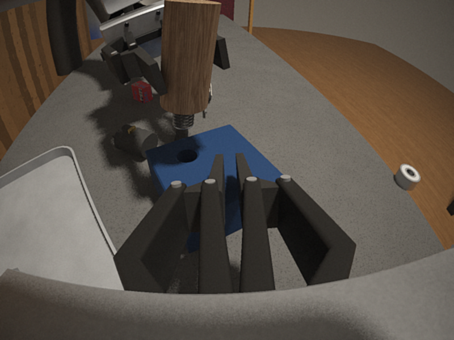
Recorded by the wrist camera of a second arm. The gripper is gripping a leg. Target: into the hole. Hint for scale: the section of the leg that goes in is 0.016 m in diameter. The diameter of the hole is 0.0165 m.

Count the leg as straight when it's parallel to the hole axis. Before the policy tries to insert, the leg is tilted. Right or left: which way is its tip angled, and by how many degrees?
Left, 6 degrees
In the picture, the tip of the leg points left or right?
left
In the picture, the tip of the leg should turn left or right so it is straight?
right
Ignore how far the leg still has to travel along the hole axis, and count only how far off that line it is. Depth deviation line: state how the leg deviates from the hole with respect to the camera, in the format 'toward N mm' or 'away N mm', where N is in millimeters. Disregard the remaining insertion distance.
away 3 mm
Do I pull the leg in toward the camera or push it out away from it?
Pull it in toward the camera, 3 mm.
